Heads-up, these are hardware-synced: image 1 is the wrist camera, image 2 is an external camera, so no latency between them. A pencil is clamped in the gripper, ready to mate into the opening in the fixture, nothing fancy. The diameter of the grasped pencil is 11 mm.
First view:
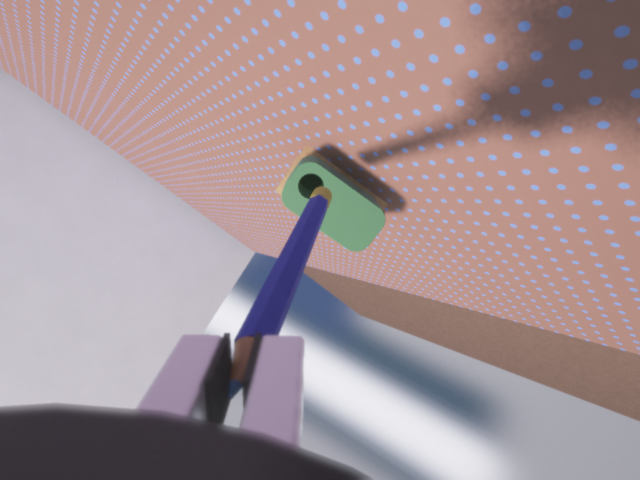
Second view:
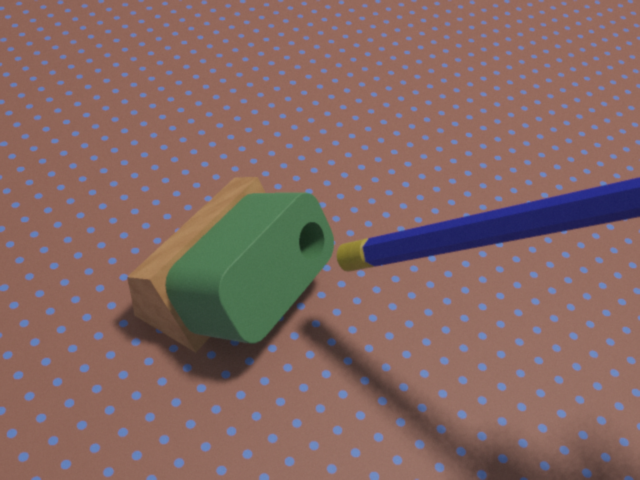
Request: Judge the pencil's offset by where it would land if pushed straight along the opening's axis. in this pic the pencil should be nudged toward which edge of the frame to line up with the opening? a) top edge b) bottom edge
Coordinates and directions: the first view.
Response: a
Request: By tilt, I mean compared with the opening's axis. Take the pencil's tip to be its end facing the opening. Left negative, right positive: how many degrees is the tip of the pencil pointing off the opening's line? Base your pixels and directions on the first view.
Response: 10°
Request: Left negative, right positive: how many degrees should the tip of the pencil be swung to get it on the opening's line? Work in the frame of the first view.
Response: -10°
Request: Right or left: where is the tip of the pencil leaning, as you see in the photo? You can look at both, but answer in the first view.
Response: right
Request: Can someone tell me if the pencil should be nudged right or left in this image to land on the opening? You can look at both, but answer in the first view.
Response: It should be nudged left.
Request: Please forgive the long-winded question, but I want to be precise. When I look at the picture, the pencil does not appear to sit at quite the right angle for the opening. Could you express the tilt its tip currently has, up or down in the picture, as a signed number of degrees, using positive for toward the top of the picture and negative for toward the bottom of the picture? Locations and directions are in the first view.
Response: +7°
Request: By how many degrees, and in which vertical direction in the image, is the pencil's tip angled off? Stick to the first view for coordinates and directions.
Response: 7° up
